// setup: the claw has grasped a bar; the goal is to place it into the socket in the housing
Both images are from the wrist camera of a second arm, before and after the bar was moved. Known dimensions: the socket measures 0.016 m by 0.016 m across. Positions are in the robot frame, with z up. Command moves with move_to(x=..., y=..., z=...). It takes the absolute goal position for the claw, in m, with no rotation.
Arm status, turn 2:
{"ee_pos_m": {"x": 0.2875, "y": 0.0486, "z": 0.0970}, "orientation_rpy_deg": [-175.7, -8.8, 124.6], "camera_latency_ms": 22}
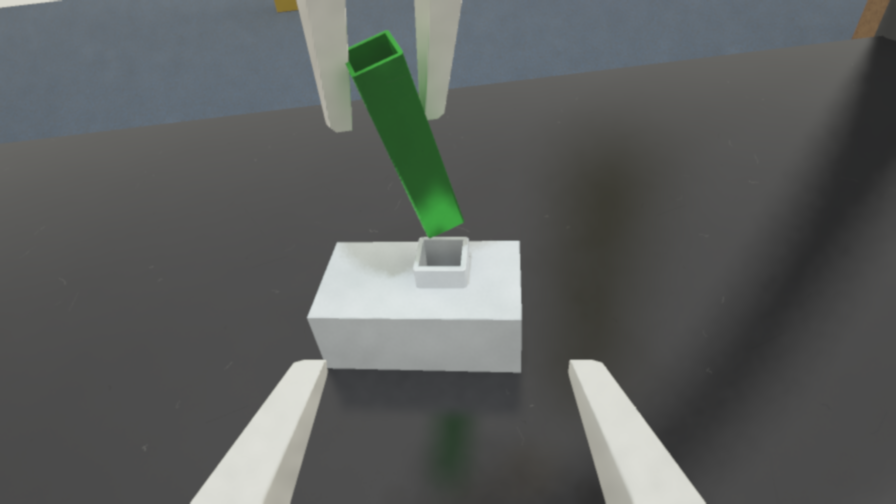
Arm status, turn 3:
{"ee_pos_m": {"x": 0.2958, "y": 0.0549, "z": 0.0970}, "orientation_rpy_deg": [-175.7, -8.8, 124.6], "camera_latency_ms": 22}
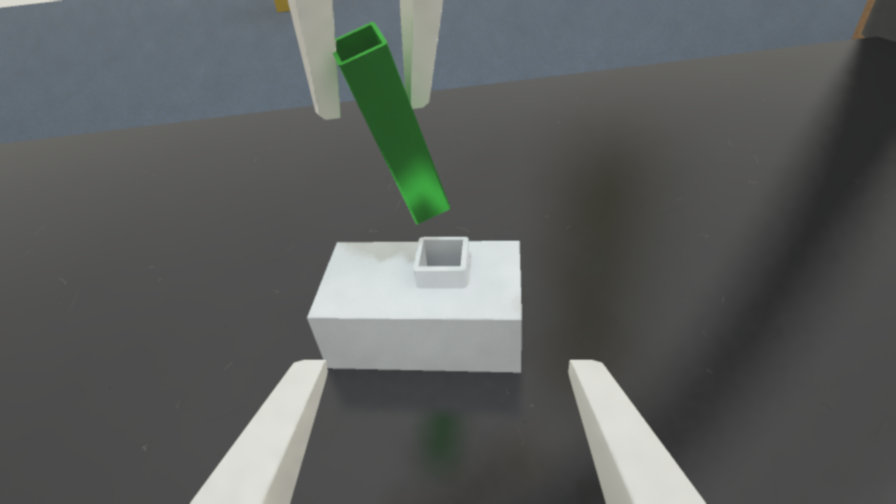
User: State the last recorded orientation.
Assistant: [-175.7, -8.8, 124.6]
